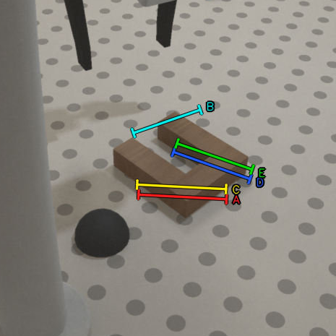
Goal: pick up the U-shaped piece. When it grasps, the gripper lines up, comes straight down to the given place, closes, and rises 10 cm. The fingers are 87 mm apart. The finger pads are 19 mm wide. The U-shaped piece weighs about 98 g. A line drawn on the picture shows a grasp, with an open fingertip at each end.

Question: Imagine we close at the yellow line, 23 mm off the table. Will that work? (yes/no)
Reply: no
